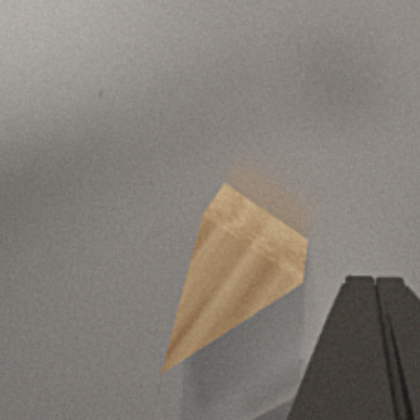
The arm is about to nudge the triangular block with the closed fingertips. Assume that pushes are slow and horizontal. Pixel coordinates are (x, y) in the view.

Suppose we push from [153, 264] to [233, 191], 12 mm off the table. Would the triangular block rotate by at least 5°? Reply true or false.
true
